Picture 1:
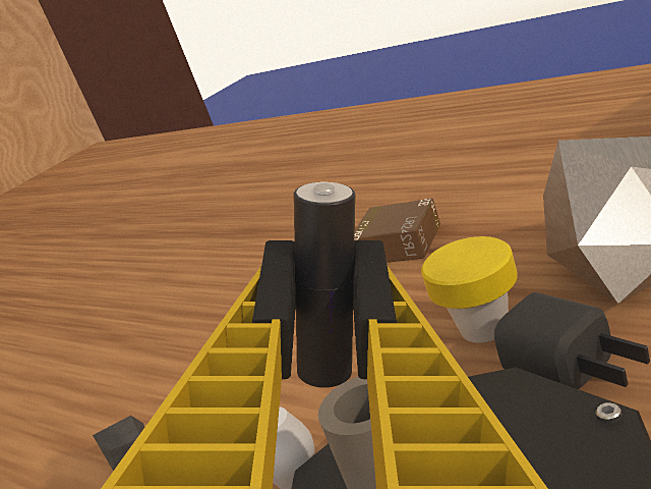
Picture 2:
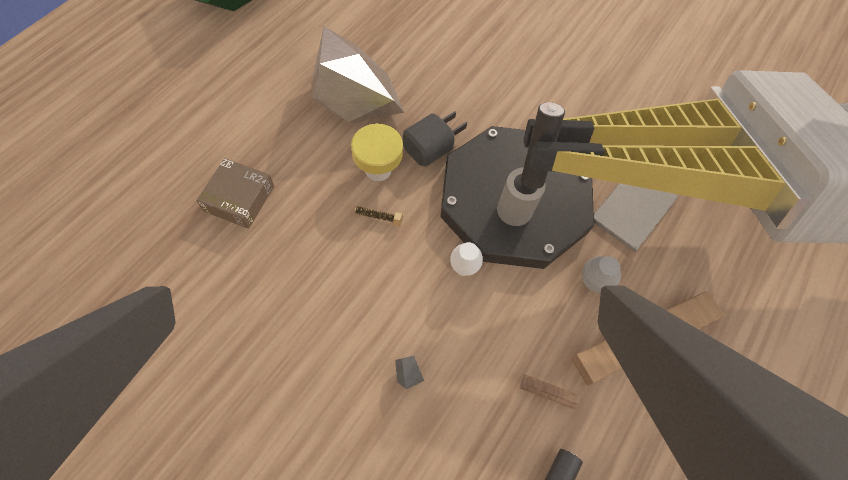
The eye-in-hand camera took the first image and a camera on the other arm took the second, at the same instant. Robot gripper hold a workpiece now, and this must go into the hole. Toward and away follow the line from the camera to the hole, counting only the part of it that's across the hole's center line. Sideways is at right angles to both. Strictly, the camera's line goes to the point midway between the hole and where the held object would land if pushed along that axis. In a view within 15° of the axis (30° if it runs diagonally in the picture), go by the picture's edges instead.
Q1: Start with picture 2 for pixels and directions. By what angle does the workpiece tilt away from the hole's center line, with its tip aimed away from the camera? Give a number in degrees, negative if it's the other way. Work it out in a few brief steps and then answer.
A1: If it were straight, the workpiece would be seen about 35° from end-on
It's seen about 52° from end-on
Its upper end leans 52 - 35 = 17° away from the camera, so its tip points toward the camera
Final answer: -17
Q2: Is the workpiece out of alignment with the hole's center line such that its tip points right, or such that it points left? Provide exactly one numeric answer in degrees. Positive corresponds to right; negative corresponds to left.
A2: 7
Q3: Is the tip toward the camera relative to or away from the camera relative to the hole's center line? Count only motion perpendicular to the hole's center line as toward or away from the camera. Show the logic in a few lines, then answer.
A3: Picture 2: tip at (532, 181), hole at (526, 183)
Picture 1: tip at (324, 372), hole at (361, 402)
Let g be the gap along the axis, d the offset away from picture 2's camera, and s the offset to the right in picture 2
s ≈ 3.0 mm
In picture 2 it looks 2.6 mm out along the axis: 0.56 g + 0.83 d - 0.01 s = 2.6
In picture 1 it looks 10.7 mm out along the axis: 0.81 g - 0.34 d - 0.47 s = 10.7
Solving: g = 12.7 mm, d = -5.4 mm
Final answer: Toward
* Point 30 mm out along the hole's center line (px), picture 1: (325, 309)
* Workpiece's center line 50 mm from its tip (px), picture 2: (551, 109)
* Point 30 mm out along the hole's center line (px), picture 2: (538, 156)
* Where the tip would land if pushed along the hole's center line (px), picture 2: (527, 192)
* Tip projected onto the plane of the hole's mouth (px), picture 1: (339, 409)
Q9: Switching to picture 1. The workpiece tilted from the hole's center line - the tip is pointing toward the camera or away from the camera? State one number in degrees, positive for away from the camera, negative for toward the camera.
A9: 5
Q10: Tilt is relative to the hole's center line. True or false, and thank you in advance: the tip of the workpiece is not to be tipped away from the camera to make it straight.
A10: True
